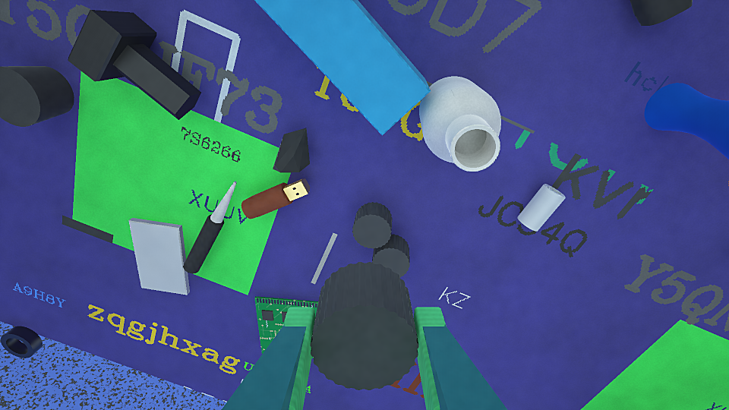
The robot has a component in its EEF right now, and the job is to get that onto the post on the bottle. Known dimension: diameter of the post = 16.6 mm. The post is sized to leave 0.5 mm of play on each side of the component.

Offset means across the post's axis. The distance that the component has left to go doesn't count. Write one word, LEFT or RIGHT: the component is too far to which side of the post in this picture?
LEFT

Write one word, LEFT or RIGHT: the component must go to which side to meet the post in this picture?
RIGHT

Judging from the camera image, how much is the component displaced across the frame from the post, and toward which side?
36.3 mm toward the left

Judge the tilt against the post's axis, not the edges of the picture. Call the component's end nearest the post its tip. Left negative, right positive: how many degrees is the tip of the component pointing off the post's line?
-6°

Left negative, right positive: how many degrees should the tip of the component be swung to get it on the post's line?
6°

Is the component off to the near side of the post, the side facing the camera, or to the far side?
far

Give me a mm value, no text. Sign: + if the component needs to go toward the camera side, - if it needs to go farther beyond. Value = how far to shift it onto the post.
15.0

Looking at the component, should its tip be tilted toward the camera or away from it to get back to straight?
toward
